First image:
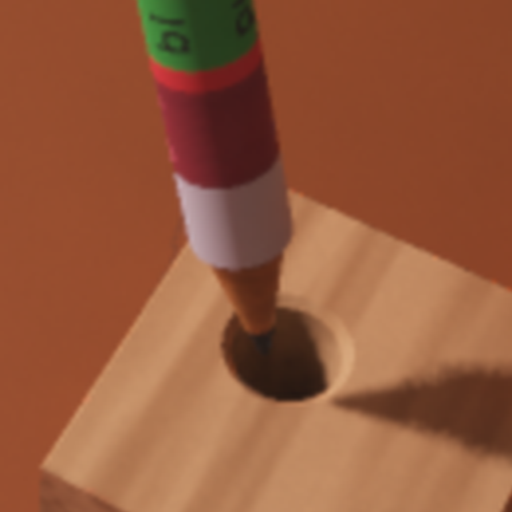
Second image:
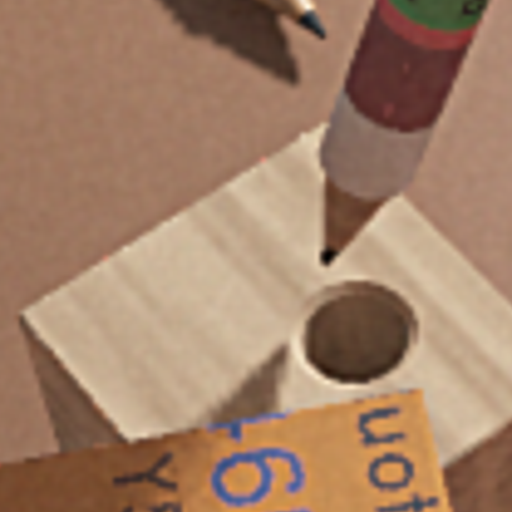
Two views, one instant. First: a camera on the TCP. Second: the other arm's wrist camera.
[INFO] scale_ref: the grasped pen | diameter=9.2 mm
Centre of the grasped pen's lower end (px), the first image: (264, 352)
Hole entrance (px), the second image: (354, 333)
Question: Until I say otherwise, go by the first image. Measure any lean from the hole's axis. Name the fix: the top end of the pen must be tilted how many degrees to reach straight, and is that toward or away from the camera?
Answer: 11.7 degrees toward the camera
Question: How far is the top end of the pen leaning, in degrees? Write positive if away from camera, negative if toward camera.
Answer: +11.7°
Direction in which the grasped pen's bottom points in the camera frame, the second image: [-0.30, 0.61, 0.74]
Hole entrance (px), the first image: (287, 348)
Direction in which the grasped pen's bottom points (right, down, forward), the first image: [0.24, 0.78, 0.58]
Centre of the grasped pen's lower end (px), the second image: (325, 263)
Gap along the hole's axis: 5.8 mm
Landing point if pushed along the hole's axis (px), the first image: (258, 384)
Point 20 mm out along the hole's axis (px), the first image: (312, 229)
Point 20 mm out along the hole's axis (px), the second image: (342, 211)
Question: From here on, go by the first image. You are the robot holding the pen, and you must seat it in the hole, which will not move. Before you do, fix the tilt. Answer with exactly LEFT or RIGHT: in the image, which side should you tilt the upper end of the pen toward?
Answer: RIGHT
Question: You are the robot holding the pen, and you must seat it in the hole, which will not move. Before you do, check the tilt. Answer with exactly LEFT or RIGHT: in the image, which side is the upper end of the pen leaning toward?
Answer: LEFT
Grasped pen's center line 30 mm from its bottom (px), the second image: (414, 44)
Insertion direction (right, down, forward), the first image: [0.03, 0.61, 0.79]
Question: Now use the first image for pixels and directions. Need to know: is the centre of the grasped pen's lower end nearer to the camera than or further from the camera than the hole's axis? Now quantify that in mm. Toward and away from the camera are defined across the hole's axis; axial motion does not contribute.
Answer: Nearer, 4.6 mm
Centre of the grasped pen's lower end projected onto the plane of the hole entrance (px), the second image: (329, 297)
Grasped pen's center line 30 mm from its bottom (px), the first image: (214, 97)
